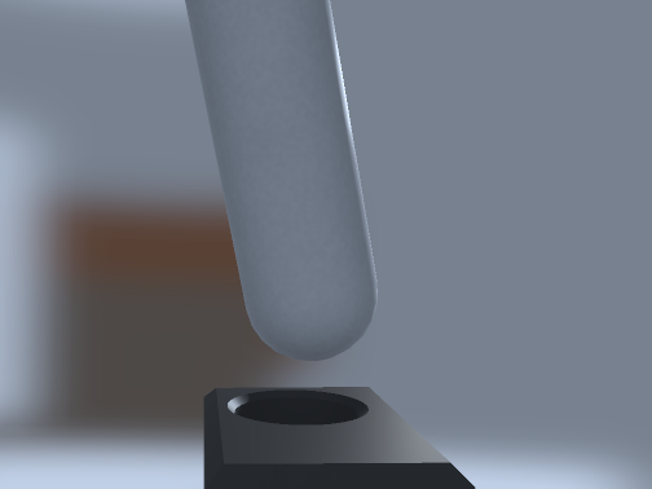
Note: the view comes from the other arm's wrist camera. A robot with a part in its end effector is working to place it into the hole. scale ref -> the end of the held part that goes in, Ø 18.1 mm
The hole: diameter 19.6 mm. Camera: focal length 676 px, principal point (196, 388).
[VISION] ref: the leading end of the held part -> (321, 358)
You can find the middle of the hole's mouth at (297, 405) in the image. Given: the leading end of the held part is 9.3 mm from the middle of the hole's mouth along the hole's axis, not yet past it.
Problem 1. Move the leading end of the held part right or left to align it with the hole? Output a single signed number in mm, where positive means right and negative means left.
-3.4
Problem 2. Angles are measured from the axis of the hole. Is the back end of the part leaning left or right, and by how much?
Left, 12.0°
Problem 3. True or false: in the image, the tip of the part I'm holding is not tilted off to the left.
True
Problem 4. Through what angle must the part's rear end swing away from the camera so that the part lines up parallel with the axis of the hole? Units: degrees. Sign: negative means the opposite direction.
-2.3
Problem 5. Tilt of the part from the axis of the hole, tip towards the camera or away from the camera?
towards
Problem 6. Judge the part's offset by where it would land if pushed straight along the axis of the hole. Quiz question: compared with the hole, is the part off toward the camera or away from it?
Toward it
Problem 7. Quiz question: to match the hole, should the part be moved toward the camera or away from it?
Away from it
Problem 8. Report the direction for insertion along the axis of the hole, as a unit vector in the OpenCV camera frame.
[0.01, 0.97, 0.23]
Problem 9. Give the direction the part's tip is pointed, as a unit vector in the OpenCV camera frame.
[0.21, 0.97, 0.15]
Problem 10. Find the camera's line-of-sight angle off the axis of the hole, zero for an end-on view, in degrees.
75.5
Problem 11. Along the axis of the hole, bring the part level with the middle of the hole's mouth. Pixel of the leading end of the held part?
(319, 422)
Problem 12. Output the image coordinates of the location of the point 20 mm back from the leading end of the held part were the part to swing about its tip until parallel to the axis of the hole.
(326, 210)
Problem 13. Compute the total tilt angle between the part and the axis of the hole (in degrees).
12.2
